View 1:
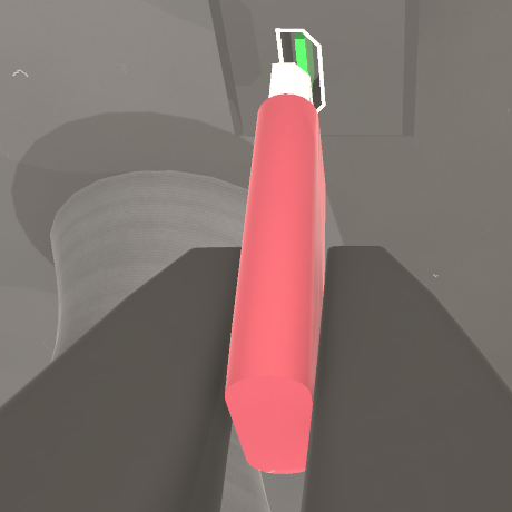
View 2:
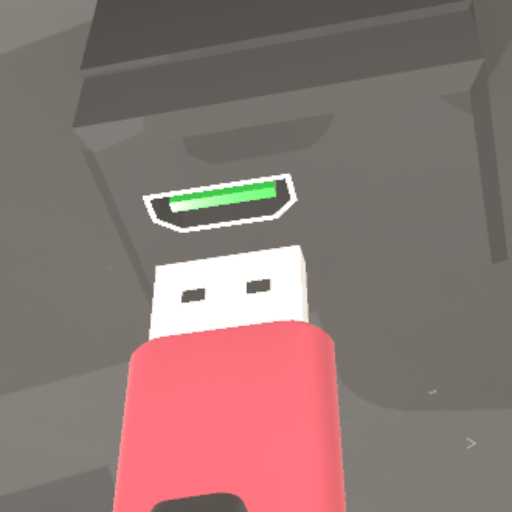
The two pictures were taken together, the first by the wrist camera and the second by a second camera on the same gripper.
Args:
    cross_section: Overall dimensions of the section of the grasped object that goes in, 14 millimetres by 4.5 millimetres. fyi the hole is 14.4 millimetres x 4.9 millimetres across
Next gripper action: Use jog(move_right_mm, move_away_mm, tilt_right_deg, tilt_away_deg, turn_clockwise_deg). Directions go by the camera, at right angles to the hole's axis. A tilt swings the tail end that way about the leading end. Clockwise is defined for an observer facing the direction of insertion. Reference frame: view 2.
jog(-1.3, 0.3, -1, -3, 1)
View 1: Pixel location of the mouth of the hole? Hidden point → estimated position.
(302, 76)
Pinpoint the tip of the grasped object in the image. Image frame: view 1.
(296, 106)
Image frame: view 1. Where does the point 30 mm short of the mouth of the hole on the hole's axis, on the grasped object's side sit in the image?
(280, 232)
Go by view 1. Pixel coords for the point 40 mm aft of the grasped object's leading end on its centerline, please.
(280, 373)
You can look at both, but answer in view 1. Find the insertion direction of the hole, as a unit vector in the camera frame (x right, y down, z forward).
[-0.02, -0.71, 0.70]
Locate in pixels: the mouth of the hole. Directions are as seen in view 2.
(222, 205)
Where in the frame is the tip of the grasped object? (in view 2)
(232, 268)
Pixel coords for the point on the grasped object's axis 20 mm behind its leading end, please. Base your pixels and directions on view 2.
(228, 469)
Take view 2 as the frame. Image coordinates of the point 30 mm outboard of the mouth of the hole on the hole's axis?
(208, 479)
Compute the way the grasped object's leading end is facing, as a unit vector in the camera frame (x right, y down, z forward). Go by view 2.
[0.03, -0.63, 0.78]
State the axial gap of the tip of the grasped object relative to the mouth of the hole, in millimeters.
8.7 mm
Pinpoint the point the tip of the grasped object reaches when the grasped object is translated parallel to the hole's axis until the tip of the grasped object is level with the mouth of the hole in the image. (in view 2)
(235, 203)
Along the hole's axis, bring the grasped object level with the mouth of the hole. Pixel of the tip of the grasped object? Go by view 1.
(301, 68)
